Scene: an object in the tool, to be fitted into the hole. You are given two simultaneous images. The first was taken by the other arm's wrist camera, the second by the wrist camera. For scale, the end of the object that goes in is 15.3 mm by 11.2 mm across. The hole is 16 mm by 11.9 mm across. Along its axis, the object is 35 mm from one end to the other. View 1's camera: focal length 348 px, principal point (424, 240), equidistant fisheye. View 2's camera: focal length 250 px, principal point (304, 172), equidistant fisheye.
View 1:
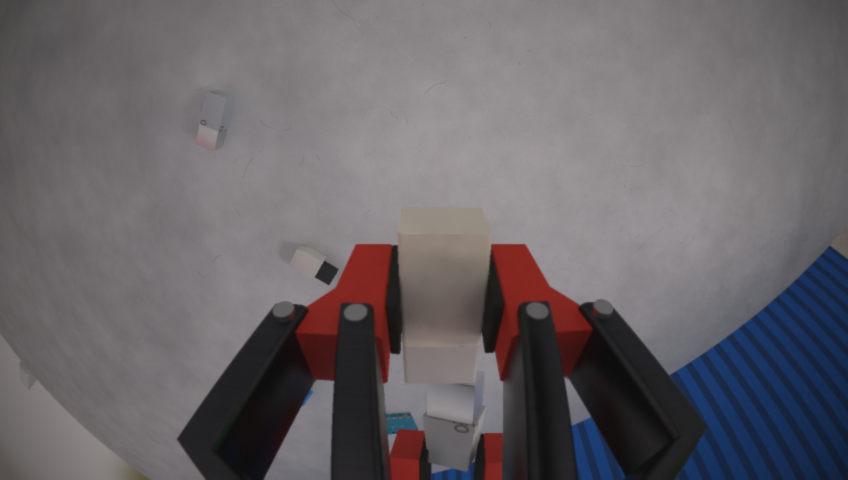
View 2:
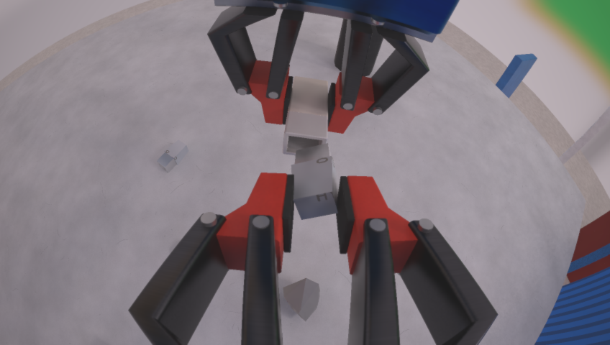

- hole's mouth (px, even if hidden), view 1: (439, 364)
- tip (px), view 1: (456, 374)
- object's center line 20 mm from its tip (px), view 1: (454, 425)
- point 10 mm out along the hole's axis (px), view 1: (438, 385)
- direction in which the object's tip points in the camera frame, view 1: [0.00, -1.00, -0.08]
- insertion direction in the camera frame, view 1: [0.00, -0.90, -0.43]
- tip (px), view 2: (314, 156)
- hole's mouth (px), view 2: (303, 146)
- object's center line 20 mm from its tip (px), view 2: (315, 181)
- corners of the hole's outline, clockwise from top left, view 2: (288, 136), (322, 140), (318, 156), (286, 152)
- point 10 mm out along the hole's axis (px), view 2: (302, 163)
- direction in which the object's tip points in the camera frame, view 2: [0.02, -0.57, 0.82]
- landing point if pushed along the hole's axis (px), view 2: (315, 148)
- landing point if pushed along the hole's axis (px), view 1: (457, 364)
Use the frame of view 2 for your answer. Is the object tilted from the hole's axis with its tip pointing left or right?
left
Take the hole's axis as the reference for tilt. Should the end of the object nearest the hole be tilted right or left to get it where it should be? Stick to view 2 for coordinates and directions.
right
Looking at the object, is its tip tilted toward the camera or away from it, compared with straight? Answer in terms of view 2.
away
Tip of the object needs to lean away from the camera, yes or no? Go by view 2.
No
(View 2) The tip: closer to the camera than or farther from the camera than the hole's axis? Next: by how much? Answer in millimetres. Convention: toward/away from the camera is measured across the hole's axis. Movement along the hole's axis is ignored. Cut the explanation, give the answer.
1 mm farther
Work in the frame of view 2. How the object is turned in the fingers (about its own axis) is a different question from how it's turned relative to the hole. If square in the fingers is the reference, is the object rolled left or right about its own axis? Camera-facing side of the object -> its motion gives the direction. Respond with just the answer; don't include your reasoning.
left
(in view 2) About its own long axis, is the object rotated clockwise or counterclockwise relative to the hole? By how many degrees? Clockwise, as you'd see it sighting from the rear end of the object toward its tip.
24° counterclockwise
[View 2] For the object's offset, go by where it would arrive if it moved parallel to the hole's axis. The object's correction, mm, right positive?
-6 mm
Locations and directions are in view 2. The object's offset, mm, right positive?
6 mm
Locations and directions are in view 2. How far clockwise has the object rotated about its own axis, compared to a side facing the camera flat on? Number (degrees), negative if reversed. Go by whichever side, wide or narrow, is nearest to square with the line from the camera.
-13
